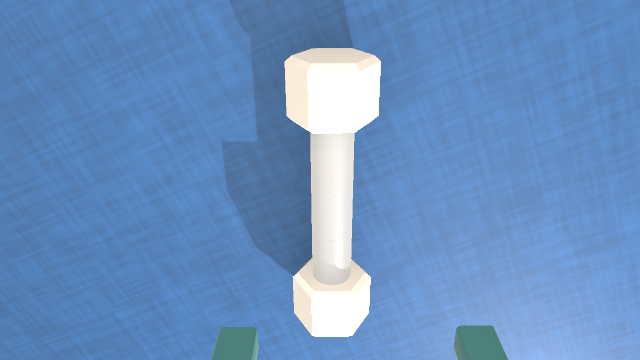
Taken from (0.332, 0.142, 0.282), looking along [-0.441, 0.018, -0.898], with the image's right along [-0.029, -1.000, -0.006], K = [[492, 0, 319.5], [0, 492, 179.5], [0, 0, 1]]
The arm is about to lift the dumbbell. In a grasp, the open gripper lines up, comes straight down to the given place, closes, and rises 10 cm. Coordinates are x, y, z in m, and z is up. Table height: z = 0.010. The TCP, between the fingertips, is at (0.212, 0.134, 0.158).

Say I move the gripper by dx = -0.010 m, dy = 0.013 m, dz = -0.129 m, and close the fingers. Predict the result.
It's held firmly, and lifts cleanly.

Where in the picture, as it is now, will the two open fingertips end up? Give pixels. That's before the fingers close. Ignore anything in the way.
(263, 189) and (376, 188)
